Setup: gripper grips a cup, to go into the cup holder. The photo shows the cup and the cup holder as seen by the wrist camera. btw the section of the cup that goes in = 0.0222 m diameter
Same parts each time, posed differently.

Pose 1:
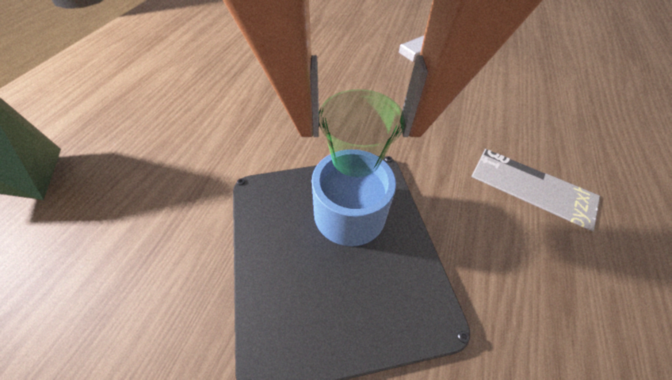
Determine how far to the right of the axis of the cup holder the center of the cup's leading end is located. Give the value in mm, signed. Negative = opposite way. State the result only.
0.0

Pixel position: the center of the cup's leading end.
[356, 157]

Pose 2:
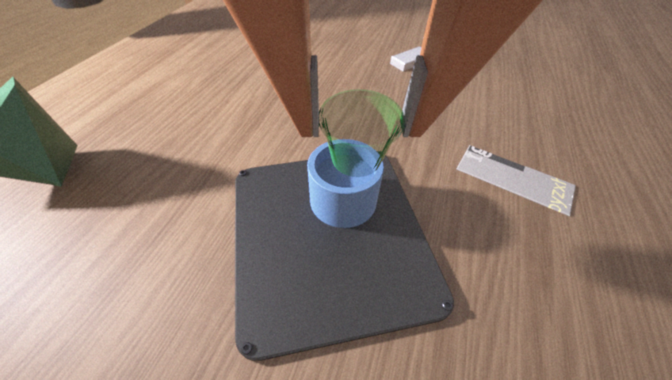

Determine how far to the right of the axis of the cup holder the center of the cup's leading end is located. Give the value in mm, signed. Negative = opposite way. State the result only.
5.1

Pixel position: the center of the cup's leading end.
[356, 157]

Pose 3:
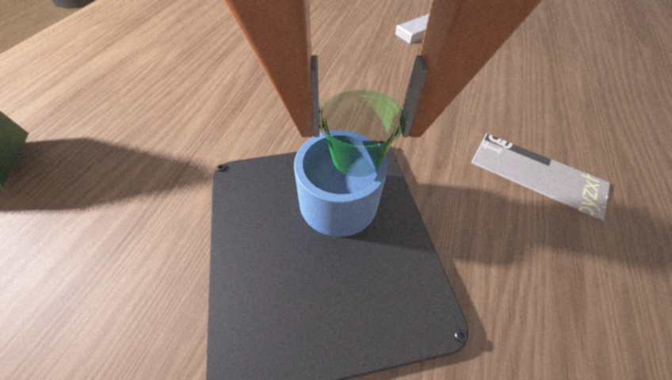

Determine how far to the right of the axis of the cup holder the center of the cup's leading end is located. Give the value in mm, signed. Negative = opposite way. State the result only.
7.2

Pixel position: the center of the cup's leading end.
[357, 157]

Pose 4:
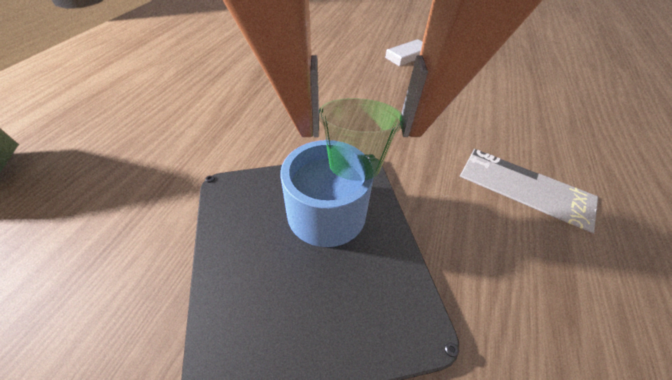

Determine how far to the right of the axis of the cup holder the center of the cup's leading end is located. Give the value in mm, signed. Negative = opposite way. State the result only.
12.1

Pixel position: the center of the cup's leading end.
[354, 166]

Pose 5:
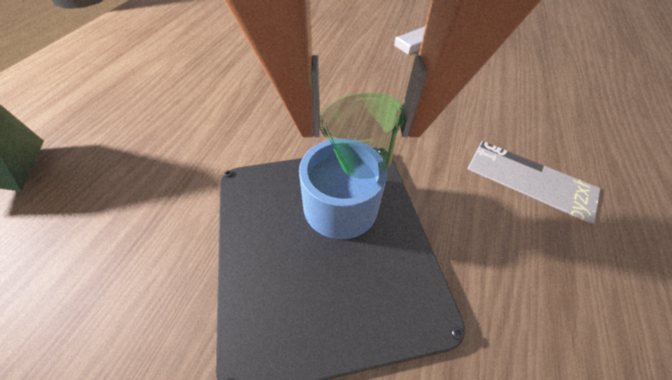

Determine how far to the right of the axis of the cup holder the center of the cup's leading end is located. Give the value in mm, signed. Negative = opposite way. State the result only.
10.1

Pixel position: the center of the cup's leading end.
[365, 161]

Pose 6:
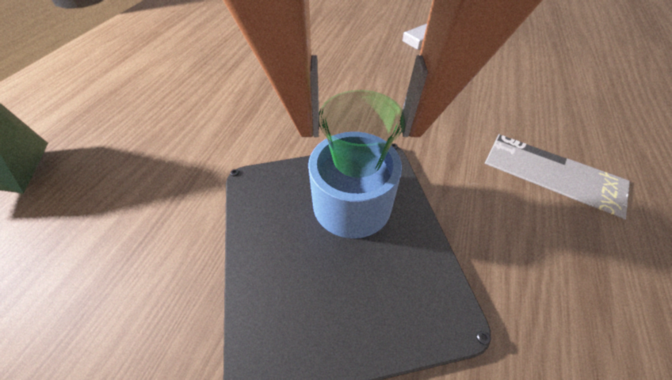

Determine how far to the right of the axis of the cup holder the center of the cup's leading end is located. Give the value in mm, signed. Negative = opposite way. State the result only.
1.2

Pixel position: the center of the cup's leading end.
[357, 158]

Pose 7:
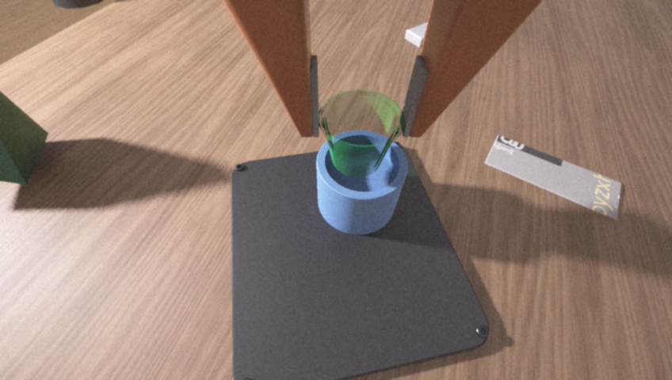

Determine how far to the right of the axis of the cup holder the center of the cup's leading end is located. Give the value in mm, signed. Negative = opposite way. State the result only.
-2.7

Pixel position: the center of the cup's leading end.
[356, 157]

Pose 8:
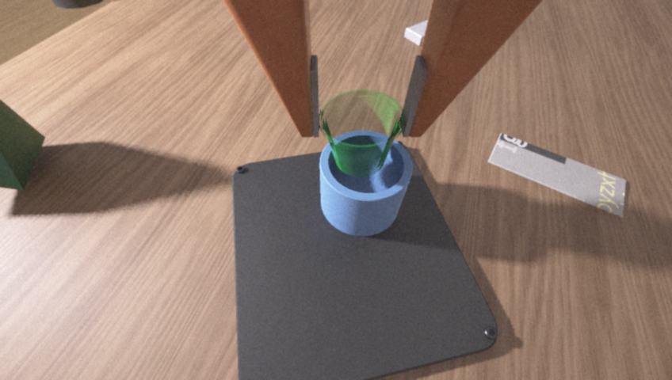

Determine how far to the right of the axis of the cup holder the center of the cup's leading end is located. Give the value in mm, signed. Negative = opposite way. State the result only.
-2.9

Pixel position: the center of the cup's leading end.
[360, 157]
